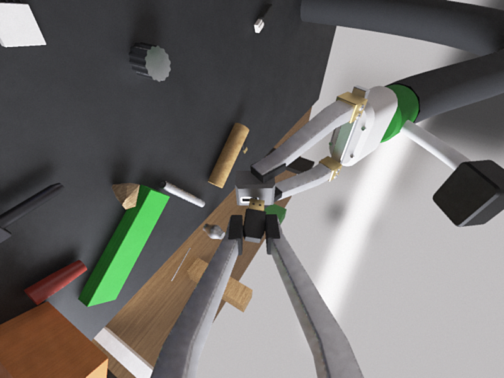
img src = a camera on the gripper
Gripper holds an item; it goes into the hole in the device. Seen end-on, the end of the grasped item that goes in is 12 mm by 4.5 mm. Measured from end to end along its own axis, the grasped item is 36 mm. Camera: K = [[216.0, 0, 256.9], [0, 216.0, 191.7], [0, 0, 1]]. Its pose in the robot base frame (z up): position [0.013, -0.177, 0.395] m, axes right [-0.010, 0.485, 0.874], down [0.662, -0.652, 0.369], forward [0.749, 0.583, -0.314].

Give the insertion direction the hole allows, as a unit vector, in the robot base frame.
[0.01, 0.86, -0.51]
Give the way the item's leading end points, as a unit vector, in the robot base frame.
[0.01, 0.91, -0.41]
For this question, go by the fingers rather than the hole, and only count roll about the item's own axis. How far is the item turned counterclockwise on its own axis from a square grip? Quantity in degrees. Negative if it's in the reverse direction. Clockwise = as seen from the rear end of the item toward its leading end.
-9
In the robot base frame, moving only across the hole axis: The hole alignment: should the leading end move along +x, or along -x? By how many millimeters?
0.7 mm +x
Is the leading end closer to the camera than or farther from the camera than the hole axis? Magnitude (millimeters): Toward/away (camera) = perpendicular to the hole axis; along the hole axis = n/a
0.7 mm closer
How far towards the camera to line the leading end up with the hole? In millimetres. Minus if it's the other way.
-0.7
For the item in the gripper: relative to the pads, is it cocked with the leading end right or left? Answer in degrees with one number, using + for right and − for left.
6
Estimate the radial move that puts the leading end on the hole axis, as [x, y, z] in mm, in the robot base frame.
[0.7, -3.0, -5.1]
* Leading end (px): [256, 200]
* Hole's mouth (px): [249, 199]
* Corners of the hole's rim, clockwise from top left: [241, 198], [257, 197], [257, 201], [242, 202]
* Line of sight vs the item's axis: 50°
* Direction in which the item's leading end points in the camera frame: [0.08, -0.74, 0.67]
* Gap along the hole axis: 1.6 mm
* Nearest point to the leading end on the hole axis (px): [249, 201]
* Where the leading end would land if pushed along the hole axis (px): [256, 199]
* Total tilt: 6°
